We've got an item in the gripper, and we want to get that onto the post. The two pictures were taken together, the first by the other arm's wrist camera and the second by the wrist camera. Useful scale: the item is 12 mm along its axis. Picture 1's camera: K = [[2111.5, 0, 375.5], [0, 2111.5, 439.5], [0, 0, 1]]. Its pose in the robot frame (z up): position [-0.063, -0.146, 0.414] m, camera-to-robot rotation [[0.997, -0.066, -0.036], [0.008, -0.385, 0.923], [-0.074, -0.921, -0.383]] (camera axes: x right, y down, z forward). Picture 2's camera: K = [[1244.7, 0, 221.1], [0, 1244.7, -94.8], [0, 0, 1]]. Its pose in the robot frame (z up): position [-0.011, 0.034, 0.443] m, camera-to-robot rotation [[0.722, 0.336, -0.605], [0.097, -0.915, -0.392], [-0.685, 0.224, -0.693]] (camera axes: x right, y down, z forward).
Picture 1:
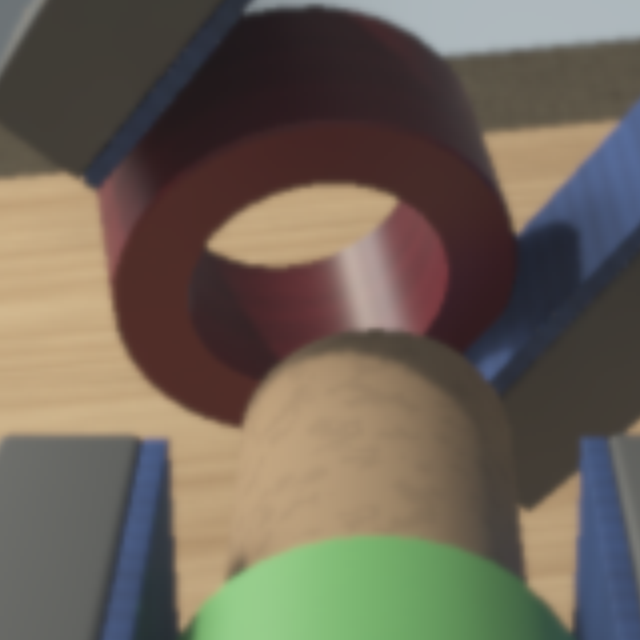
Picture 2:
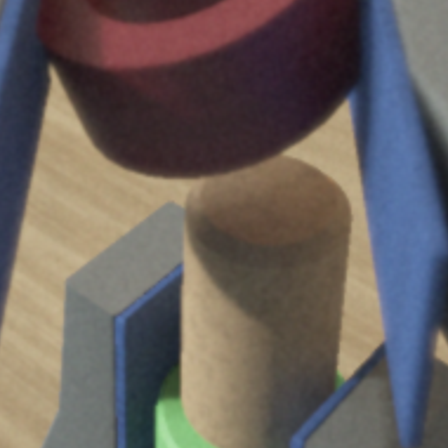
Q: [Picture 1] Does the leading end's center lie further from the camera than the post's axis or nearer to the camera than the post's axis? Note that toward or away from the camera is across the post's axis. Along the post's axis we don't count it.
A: Nearer
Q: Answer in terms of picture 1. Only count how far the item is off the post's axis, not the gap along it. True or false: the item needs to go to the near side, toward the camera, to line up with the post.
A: False
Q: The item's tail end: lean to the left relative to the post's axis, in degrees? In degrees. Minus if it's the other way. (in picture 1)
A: 11
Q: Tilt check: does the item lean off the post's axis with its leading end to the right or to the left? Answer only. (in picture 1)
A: Right
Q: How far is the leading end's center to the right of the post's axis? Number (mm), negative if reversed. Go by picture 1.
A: -4
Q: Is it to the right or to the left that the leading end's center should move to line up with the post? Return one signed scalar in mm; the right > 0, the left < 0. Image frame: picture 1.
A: 4
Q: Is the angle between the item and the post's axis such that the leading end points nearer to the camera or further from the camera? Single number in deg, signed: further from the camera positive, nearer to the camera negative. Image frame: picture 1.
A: 16
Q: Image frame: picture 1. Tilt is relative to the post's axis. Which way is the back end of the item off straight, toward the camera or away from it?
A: Toward the camera, by 16°.
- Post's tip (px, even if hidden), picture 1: (375, 438)
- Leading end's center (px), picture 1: (318, 290)
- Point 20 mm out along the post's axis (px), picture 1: (375, 293)
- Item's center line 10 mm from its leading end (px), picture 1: (294, 191)
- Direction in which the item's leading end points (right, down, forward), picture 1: [0.18, 0.70, -0.69]
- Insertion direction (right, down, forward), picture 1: [0.00, 0.48, -0.88]
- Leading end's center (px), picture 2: (222, 66)
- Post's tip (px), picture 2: (269, 197)
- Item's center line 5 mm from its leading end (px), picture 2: (205, 23)
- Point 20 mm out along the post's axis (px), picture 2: (279, 10)
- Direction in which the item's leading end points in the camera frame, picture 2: [0.29, 0.79, 0.53]
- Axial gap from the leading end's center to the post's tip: 14 mm
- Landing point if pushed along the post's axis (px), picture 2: (218, 195)
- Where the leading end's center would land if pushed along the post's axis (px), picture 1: (312, 393)
